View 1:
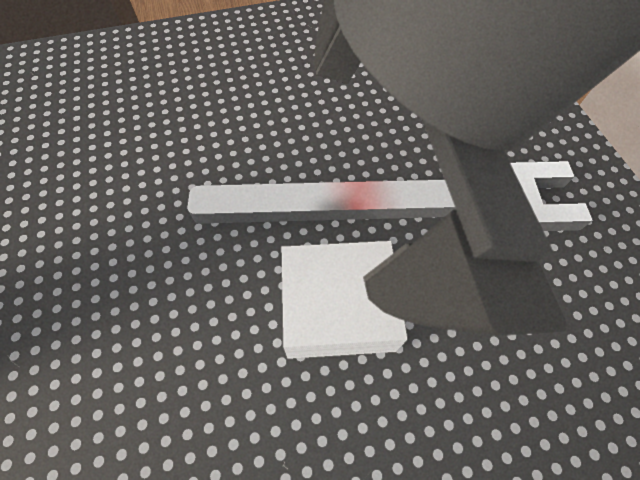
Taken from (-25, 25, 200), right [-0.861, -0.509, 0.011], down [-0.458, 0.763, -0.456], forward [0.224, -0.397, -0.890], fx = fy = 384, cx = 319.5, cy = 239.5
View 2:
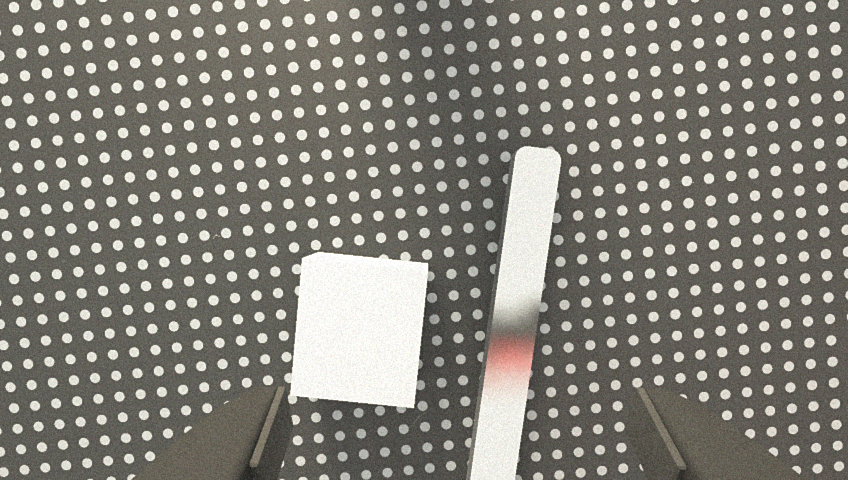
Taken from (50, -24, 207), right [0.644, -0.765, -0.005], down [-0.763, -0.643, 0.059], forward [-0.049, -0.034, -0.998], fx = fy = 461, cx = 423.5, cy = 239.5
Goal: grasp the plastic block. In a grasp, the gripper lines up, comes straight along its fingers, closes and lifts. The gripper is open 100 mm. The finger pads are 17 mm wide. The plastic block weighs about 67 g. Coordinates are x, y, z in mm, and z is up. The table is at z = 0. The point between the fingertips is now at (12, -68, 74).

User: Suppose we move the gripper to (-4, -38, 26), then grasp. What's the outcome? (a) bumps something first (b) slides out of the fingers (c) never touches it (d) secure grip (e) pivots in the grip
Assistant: d

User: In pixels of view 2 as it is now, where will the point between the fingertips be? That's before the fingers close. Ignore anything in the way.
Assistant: (367, 339)
